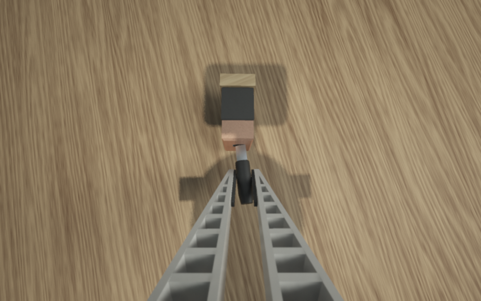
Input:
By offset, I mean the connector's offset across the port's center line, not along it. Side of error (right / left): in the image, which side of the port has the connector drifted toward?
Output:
Right
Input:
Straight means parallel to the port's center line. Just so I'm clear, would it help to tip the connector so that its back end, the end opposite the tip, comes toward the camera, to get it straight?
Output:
No
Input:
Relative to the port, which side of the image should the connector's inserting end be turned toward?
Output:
Right
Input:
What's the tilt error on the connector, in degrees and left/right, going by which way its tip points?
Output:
6° left
